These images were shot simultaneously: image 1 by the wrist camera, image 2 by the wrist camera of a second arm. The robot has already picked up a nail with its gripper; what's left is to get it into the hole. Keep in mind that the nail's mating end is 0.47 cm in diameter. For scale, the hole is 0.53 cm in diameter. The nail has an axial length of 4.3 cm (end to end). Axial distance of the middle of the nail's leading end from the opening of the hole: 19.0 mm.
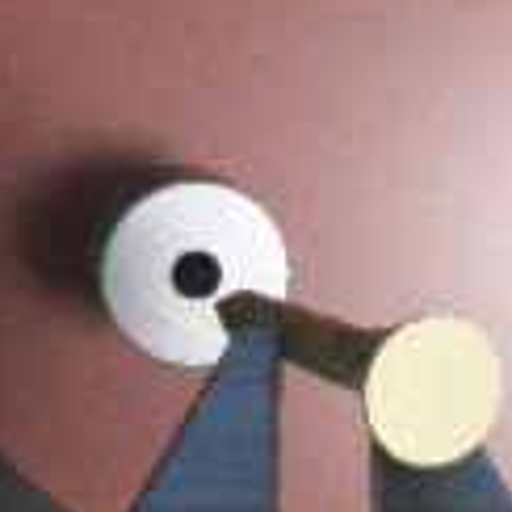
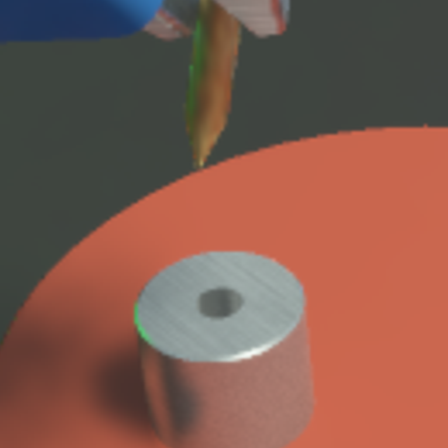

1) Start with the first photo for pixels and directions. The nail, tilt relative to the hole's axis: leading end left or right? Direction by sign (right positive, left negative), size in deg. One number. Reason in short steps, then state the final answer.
Leading end at (216, 303)
30 mm back along its center line: (354, 358)
If it were straight, that would be at (272, 372)
The difference has a component of 84.5 px right
At about 13.26 px/mm, that's 84.5 / 13.26 = 6.4 mm
Its back end leans asin(6.4 / 30) = 12° that way, so its leading end points left
So: -12
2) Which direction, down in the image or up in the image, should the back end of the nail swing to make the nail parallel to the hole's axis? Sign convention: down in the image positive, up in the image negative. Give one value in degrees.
1
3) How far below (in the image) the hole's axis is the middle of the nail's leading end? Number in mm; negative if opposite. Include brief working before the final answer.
Leading end at (216, 303), hole at (196, 275)
Gap along the axis ≈ 19.0 mm
Pushed straight in, it lands at (190, 271)
Its miss has a component of 3.6 px up in the image
Scale that way ≈ 9.79 px/mm
Offset = 3.6 / 9.79 = 0.4 mm
So: -0.4
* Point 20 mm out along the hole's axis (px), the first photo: (224, 309)
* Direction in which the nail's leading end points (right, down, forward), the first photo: [-0.40, -0.13, 0.91]
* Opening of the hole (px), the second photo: (219, 303)
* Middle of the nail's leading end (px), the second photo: (198, 165)
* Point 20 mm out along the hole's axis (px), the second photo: (201, 161)
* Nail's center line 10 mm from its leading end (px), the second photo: (208, 93)
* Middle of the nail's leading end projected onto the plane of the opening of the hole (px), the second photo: (215, 300)
